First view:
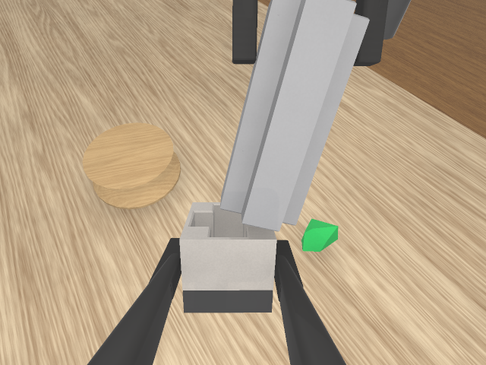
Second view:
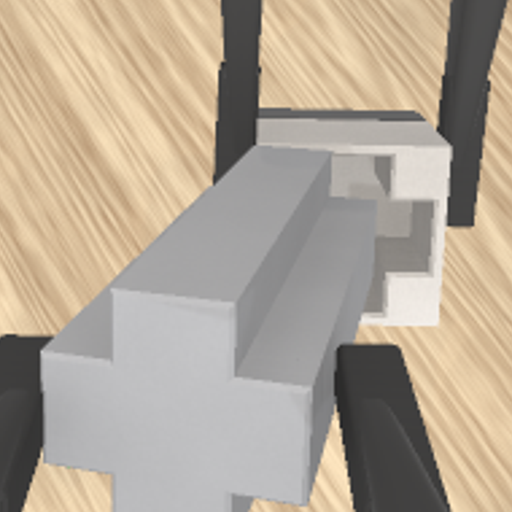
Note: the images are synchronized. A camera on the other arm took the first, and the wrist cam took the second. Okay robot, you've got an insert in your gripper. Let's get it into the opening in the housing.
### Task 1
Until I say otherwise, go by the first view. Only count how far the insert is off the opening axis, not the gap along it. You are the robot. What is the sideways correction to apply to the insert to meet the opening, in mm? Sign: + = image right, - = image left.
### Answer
-14 mm
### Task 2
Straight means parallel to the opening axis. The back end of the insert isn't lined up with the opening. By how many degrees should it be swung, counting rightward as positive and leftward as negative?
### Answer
-13.3°
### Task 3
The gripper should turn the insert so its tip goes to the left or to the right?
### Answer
So the tip goes to the right.
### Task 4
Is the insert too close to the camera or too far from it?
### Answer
Too close
